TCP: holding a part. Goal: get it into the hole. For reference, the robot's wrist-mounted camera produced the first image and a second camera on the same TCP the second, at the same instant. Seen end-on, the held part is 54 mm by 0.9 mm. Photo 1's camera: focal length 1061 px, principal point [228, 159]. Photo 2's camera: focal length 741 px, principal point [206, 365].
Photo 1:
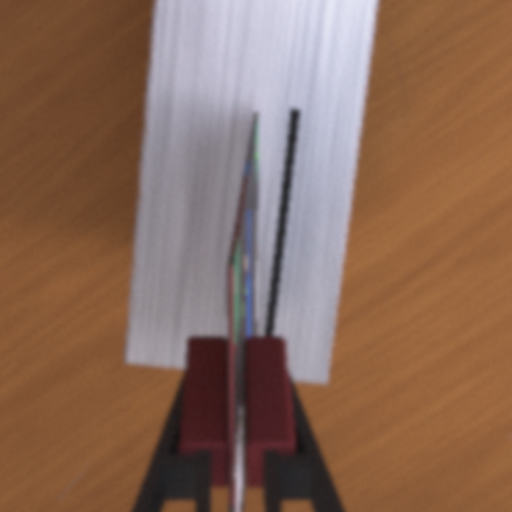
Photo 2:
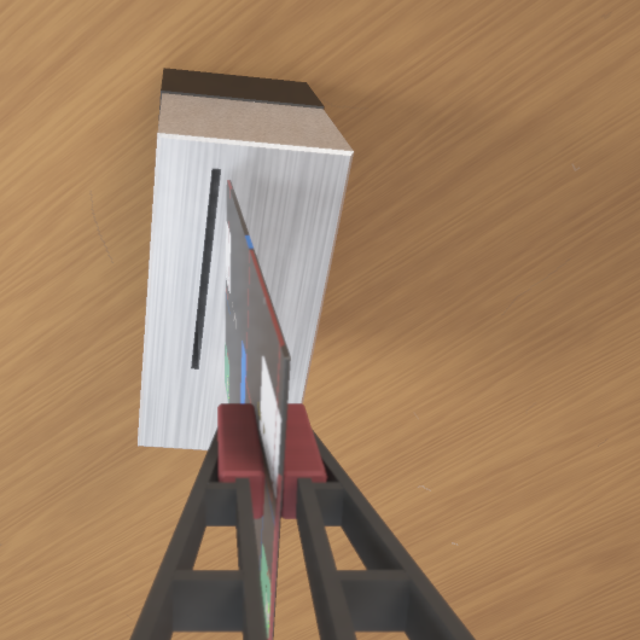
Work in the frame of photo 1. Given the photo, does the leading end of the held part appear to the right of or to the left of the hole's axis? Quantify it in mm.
Left, 5.4 mm
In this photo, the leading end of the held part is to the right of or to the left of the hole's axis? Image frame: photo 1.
Left
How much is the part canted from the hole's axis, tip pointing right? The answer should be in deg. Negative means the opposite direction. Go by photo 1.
2.1
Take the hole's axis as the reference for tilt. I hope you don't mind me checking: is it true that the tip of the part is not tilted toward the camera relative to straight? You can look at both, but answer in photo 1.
No
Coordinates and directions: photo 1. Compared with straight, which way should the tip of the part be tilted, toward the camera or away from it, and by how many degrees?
Away from the camera, 1.8°
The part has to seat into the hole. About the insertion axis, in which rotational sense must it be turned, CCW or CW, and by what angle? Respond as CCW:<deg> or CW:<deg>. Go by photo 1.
CW:5.8
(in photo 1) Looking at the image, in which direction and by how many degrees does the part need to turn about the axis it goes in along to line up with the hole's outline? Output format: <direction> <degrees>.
clockwise 5.8
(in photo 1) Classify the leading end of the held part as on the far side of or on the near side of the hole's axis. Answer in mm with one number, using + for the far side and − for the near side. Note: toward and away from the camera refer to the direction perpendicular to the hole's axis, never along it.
-1.2
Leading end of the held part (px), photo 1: [255, 235]
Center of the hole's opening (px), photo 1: [280, 233]
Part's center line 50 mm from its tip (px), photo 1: [244, 337]
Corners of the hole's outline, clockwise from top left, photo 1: [290, 108], [300, 109], [272, 351], [262, 350]
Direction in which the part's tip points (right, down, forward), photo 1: [0.06, -0.27, 0.96]
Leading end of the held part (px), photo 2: [227, 287]
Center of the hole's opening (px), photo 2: [204, 276]
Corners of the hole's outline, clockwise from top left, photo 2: [211, 168], [221, 169], [199, 369], [190, 368]
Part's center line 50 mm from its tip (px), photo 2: [250, 391]
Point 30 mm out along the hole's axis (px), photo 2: [208, 333]
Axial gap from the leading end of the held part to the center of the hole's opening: 4.4 mm
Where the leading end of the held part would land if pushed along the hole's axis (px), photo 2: [226, 279]
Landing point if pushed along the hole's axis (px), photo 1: [255, 229]
